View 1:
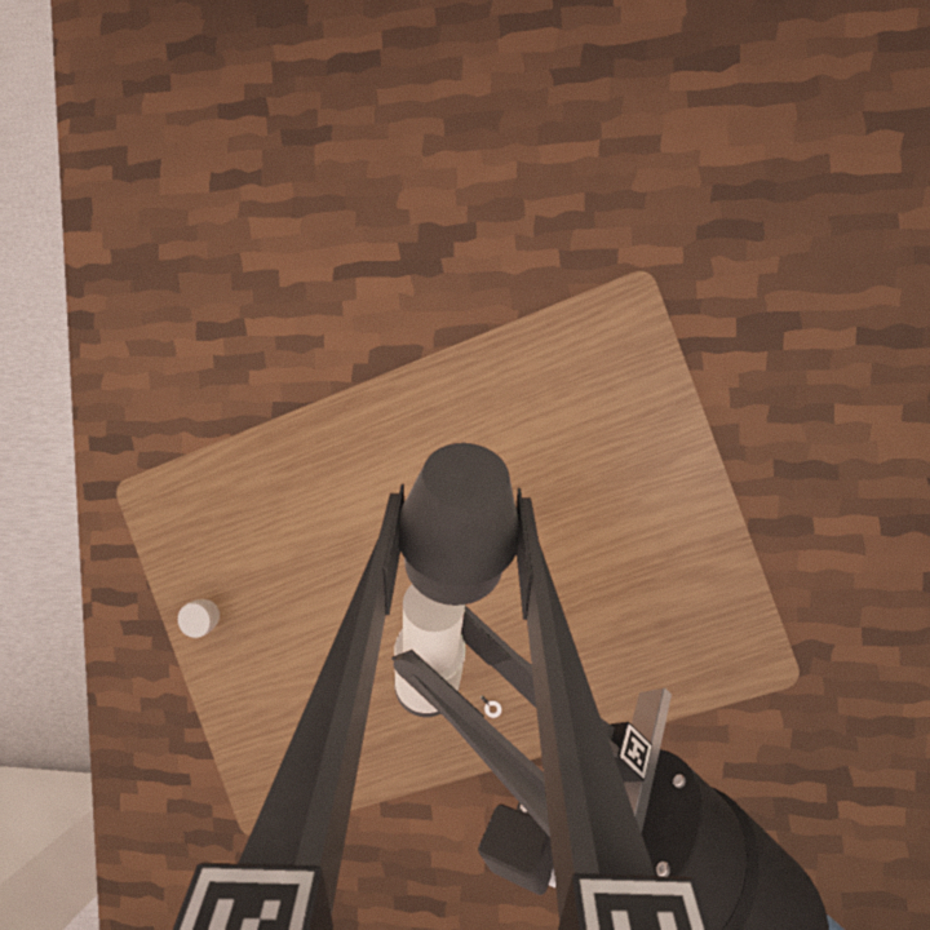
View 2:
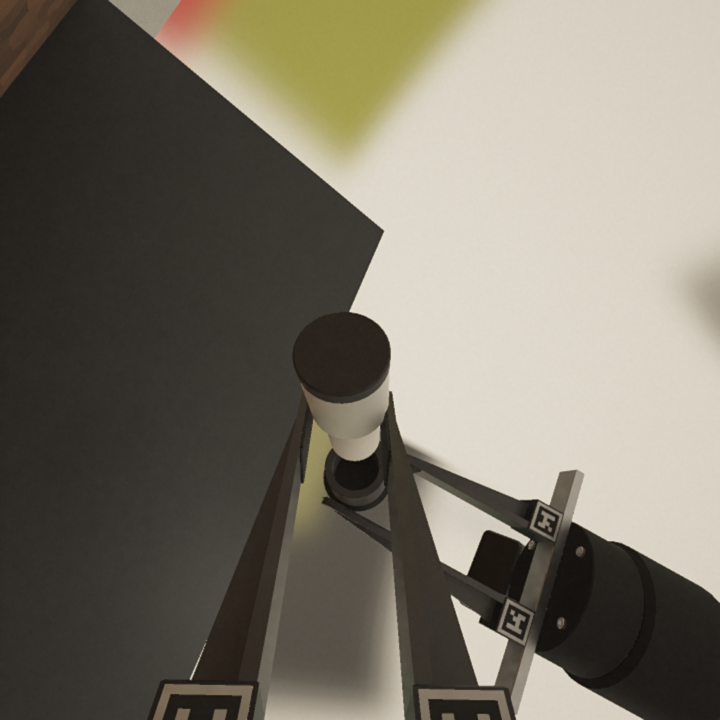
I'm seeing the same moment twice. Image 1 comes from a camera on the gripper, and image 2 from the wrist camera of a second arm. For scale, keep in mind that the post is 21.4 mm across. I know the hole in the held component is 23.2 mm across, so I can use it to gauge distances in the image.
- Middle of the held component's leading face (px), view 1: [454, 561]
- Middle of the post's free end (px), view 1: [434, 603]
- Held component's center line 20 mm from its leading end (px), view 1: [459, 523]
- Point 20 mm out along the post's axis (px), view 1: [436, 572]
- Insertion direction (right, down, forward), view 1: [-0.08, 0.67, 0.74]
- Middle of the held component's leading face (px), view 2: [355, 466]
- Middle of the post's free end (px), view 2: [354, 436]
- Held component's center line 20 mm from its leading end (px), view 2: [358, 477]
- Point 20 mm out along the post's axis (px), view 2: [357, 450]
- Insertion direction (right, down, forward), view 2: [-0.04, -0.48, -0.87]
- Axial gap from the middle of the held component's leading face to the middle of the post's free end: 28.8 mm
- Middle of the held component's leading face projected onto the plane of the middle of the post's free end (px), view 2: [352, 447]
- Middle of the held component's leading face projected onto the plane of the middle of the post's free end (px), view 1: [448, 607]

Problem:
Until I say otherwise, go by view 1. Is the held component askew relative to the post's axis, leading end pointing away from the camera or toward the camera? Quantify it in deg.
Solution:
1° away

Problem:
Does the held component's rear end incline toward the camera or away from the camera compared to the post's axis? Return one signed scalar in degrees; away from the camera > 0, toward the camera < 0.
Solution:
-1

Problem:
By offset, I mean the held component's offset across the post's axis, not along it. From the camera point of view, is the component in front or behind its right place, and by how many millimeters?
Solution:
In front, 1.0 mm

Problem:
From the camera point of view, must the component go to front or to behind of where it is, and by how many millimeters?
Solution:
To behind, 1.0 mm
